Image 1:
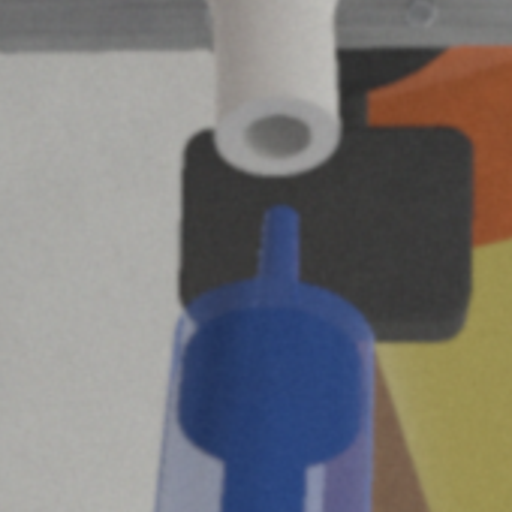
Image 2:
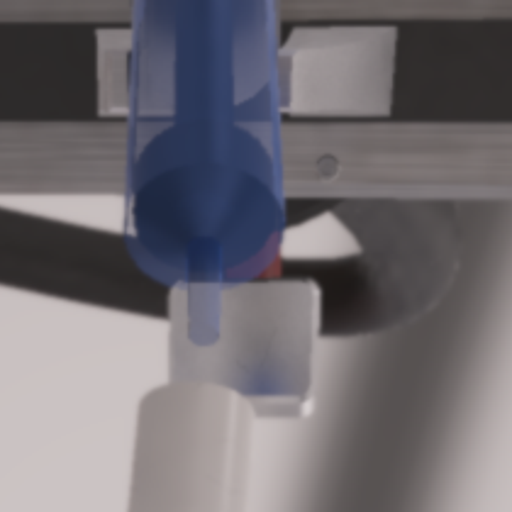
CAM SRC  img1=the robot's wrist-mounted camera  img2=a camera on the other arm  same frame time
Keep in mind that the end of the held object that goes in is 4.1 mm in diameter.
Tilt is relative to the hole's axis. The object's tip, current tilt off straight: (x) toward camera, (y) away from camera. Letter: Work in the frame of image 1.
y
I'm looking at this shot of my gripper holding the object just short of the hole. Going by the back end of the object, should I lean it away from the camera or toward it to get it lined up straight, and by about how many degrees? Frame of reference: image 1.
Away from the camera, 9°
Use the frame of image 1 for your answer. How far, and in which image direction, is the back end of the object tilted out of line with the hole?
4° to the left
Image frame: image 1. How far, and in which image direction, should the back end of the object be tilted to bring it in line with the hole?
4° to the right
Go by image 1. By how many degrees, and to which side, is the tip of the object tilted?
4° to the right
